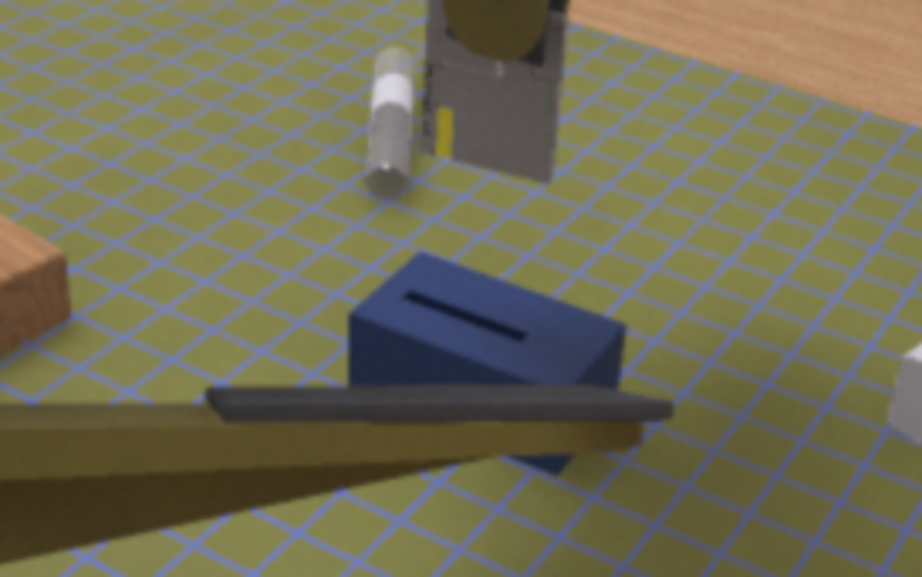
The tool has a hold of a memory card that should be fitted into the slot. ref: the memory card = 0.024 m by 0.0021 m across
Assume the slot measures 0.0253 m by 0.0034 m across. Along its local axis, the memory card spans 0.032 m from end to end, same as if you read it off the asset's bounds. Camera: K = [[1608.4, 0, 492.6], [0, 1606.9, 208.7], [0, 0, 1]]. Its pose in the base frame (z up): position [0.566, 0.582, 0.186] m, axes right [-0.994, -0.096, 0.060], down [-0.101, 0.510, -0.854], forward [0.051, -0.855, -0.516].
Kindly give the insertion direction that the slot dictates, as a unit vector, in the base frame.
[0.00, 0.00, -1.00]

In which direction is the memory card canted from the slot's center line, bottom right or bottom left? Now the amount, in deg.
0°

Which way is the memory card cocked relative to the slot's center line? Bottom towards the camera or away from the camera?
away

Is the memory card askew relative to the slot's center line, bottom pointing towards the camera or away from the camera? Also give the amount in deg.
away, 3°

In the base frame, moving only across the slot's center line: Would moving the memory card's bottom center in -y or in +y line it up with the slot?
+y
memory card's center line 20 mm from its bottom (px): (493, 65)

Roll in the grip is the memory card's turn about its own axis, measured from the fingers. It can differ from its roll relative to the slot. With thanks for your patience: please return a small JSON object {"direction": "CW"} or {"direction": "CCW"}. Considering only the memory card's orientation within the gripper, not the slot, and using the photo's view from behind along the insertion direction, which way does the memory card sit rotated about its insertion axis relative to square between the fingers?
{"direction": "CCW"}

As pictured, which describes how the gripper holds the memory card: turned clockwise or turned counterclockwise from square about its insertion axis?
It's held turned counterclockwise from square.
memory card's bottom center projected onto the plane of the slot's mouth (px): (477, 303)

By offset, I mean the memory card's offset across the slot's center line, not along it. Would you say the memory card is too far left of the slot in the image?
No

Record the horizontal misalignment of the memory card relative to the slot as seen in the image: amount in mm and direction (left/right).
2 mm right

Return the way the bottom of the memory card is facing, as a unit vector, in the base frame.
[0.01, -0.05, -1.00]
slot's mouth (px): (464, 315)
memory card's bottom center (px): (486, 166)
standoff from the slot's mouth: 29 mm

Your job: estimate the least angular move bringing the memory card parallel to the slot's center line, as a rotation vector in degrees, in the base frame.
[3, 0, 0]

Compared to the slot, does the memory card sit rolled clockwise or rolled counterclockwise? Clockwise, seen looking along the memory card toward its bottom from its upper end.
counterclockwise

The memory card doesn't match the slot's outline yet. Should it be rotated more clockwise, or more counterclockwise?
It should be rotated more clockwise.

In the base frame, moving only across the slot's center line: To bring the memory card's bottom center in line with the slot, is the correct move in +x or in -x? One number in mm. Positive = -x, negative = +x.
-2

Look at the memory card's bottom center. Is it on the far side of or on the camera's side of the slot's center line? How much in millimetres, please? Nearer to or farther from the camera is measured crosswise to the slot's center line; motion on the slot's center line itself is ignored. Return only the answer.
far side, 4 mm

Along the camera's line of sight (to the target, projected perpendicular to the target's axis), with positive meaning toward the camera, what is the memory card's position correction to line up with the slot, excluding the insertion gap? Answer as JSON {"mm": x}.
{"mm": 4}
